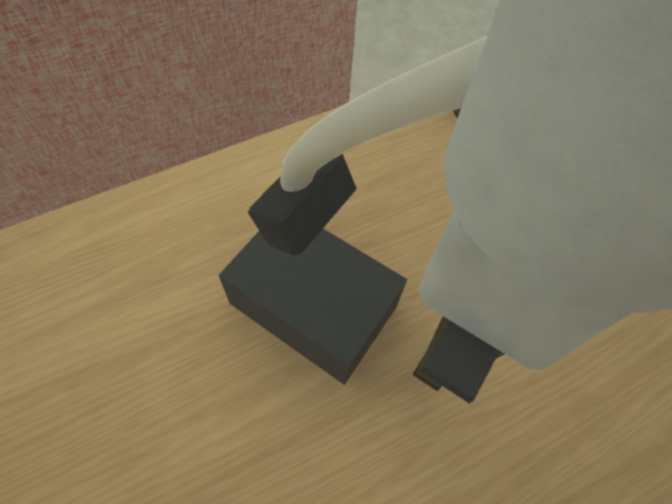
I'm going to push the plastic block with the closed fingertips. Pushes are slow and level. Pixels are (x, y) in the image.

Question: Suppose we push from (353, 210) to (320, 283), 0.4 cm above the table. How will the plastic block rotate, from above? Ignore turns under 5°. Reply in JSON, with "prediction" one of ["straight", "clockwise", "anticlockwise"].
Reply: {"prediction": "straight"}
